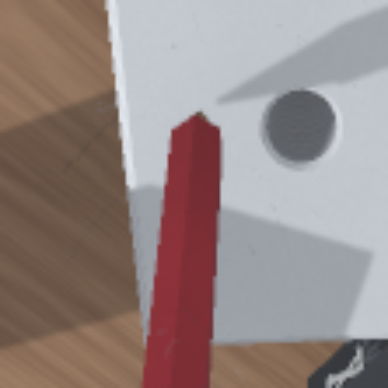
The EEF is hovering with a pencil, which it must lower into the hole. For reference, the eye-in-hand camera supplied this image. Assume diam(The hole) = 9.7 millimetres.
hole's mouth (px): [301, 129]
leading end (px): [199, 113]
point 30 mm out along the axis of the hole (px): [303, 223]
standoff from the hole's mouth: 2 mm
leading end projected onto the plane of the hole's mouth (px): [200, 108]
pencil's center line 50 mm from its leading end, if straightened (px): [182, 283]
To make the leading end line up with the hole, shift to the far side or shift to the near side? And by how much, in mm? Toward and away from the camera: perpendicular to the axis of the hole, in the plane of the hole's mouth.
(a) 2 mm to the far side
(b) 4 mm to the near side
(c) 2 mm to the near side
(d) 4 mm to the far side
a
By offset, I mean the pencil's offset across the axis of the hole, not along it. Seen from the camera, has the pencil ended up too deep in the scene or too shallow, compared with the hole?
Too shallow
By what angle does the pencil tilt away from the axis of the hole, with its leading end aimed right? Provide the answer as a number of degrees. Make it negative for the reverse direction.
-0.4
